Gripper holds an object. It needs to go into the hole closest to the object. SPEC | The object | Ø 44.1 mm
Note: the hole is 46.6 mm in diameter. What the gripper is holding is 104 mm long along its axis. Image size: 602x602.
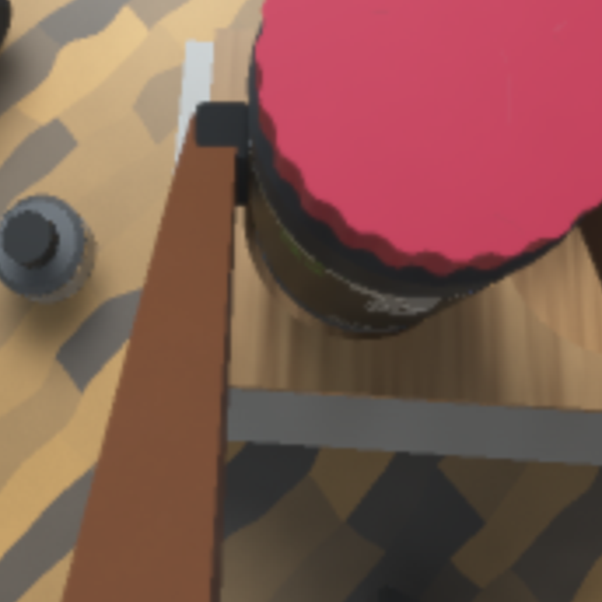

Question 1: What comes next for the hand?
It's lined up and straight, so slide it straight in.
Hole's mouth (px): (357, 214)
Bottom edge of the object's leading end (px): (370, 322)
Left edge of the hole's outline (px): (243, 214)
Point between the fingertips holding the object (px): (392, 125)
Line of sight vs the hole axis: 10°
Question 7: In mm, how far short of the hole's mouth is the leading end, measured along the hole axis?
Unclear from nearly end-on: roughly 0 to 20 mm. A look from the side would settle it.
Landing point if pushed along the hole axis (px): (362, 217)
